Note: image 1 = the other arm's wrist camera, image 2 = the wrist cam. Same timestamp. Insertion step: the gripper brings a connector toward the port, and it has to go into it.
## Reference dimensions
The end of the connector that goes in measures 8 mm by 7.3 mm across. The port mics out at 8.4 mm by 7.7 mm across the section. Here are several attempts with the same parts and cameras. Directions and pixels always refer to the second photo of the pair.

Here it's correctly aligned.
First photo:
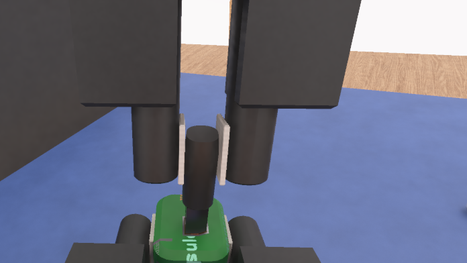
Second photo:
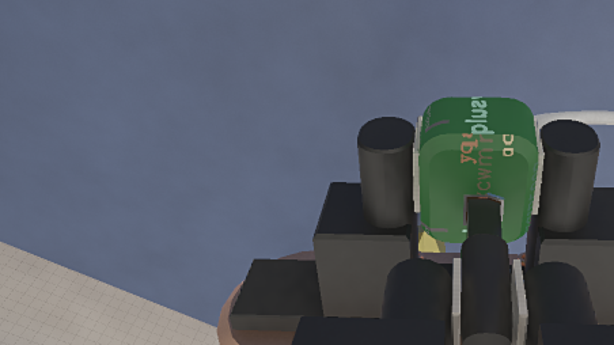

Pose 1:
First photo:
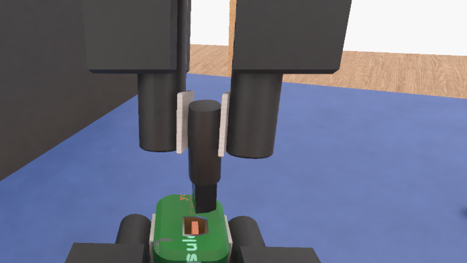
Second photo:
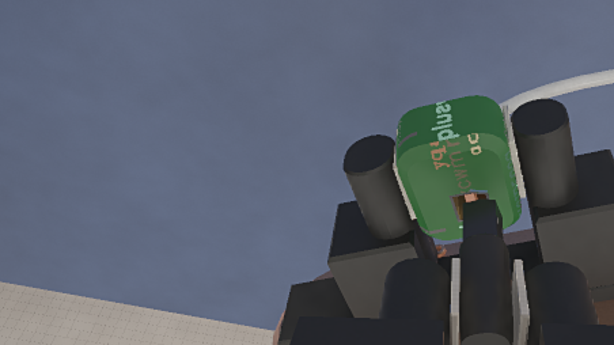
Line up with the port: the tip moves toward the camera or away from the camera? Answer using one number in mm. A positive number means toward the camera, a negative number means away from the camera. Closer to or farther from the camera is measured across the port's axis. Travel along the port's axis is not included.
-4

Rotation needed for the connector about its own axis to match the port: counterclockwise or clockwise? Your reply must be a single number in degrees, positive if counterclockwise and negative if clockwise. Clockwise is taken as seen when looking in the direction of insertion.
-6

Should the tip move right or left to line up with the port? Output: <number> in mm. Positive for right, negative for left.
-2
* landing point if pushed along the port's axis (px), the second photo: (481, 192)
